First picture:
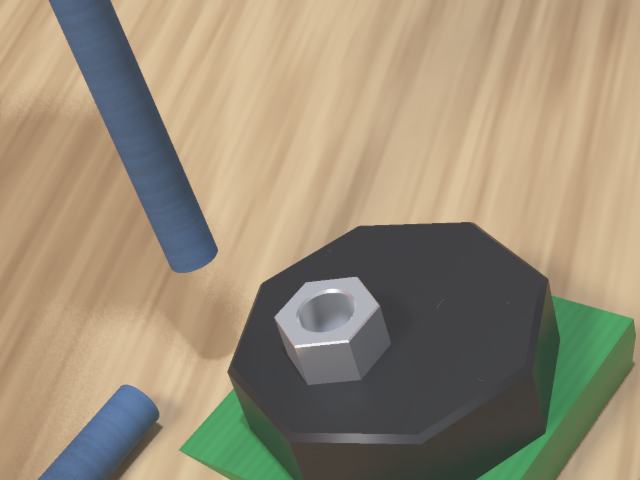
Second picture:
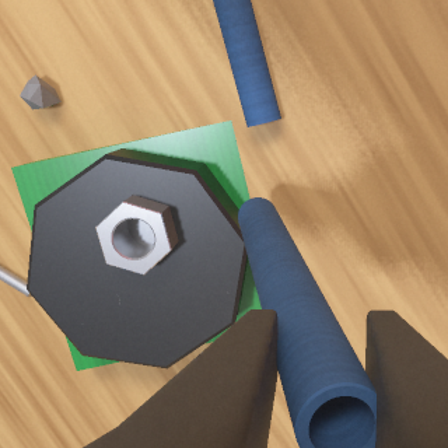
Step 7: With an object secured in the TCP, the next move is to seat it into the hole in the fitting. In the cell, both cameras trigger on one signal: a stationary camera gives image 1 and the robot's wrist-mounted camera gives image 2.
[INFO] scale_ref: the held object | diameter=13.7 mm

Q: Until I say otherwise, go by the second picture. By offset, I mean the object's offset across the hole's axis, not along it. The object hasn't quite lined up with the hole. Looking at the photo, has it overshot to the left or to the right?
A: It has overshot to the right.
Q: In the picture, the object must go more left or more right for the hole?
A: More left
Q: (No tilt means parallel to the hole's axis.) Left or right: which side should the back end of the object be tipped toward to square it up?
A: Left
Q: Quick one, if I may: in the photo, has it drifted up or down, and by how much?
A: Up, 8.3 mm
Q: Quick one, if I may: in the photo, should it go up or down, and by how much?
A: Down, 8.3 mm
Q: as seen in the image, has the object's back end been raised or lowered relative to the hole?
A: it's been lowered.
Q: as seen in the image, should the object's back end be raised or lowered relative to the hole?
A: it should be raised.
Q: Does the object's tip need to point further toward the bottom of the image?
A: Yes
